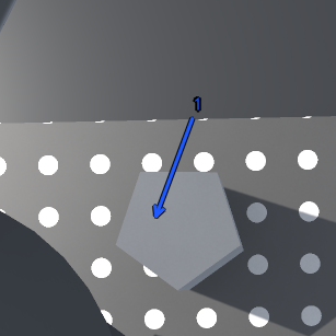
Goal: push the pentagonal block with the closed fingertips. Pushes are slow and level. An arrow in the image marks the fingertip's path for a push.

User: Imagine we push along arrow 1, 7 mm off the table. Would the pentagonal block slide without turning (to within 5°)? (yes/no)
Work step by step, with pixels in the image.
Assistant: The push goes from (192, 118) to (156, 215).
In the image, it goes mostly down.
The center of mass is at (184, 229).
The push's line passes left of the center of mass.
Pushing down, left of the center of mass, turns it counterclockwise.
Answer: no
